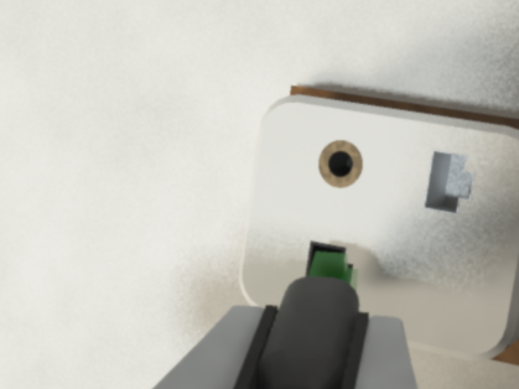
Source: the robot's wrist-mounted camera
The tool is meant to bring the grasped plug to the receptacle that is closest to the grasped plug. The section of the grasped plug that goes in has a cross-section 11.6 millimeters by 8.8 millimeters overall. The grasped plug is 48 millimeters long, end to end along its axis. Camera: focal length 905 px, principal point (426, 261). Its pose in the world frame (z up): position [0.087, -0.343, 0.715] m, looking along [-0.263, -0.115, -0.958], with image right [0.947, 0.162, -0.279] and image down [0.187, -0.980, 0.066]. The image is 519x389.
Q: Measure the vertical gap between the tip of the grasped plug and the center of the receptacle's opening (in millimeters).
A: 6.5 mm
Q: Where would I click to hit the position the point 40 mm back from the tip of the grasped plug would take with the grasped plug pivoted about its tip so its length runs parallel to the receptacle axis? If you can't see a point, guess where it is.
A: (241, 296)
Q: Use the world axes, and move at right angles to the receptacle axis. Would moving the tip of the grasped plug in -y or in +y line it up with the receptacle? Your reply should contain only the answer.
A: -y
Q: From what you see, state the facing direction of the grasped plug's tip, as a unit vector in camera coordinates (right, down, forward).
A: [0.03, -0.44, 0.90]
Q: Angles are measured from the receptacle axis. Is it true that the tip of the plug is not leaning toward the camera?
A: Yes
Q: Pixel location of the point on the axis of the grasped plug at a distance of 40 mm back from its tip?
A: (302, 383)
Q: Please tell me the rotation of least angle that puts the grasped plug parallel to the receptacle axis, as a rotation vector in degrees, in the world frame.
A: [-20, -17, 0]
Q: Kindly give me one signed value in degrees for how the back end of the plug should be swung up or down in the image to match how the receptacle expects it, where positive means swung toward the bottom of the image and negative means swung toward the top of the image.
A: -25°
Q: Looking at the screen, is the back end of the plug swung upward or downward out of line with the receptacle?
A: downward
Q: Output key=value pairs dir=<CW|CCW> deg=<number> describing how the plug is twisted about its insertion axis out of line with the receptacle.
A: dir=CCW deg=2
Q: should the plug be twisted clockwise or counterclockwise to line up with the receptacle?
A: clockwise
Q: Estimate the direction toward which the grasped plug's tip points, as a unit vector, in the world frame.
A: [-0.29, 0.33, -0.90]
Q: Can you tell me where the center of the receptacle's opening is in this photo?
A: (323, 274)
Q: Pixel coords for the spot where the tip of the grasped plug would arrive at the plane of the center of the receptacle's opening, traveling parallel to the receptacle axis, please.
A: (342, 274)
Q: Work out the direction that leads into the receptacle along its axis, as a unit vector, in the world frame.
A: [0.00, 0.00, -1.00]
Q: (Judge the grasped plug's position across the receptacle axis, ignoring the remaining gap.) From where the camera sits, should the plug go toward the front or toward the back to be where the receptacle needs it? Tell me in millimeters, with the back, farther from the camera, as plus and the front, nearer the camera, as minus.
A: +4.4 mm
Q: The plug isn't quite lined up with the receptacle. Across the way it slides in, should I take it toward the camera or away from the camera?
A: away
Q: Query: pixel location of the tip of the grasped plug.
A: (331, 276)
